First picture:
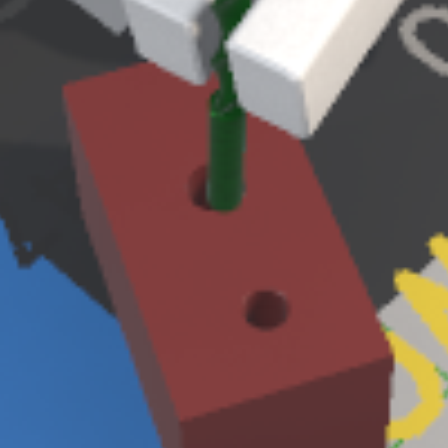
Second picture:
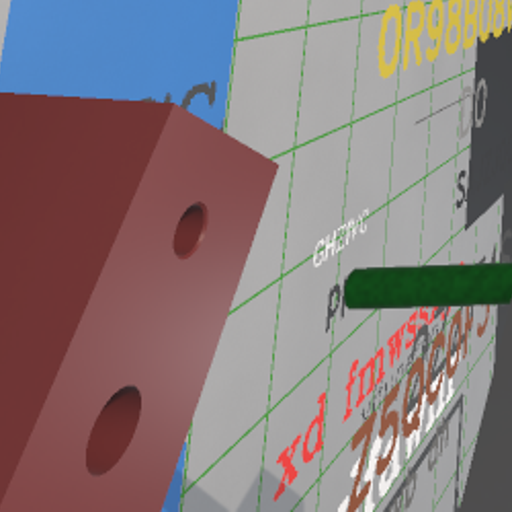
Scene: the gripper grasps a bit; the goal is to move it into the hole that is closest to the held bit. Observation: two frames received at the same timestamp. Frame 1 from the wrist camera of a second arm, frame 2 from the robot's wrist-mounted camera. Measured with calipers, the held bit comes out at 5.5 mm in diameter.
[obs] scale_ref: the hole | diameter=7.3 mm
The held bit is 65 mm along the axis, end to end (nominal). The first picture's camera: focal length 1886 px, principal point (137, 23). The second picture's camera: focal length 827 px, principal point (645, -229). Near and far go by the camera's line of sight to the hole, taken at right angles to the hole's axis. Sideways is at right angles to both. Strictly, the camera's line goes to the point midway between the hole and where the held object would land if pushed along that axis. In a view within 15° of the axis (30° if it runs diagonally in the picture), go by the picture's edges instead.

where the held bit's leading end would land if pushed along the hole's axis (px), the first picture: (229, 288)

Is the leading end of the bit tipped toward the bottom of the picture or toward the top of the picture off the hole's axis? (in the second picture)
down

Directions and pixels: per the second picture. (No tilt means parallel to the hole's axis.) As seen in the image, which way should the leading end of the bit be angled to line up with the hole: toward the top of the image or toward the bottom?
top
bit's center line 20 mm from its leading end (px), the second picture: (474, 284)
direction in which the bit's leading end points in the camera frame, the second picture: [-0.99, 0.09, 0.09]

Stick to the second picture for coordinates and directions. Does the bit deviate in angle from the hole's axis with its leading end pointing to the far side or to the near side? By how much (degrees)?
0 deg
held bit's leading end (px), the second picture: (350, 289)
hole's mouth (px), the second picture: (191, 230)
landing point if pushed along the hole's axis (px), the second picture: (191, 273)
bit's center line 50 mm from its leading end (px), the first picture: (230, 22)
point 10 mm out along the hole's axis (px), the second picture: (248, 235)
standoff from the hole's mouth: 27.3 mm
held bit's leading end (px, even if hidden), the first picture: (224, 198)
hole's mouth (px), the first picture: (265, 308)

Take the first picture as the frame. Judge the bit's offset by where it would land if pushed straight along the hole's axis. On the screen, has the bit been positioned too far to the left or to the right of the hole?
It has been positioned too far to the left.

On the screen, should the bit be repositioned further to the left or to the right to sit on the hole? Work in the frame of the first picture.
It should be repositioned further to the right.
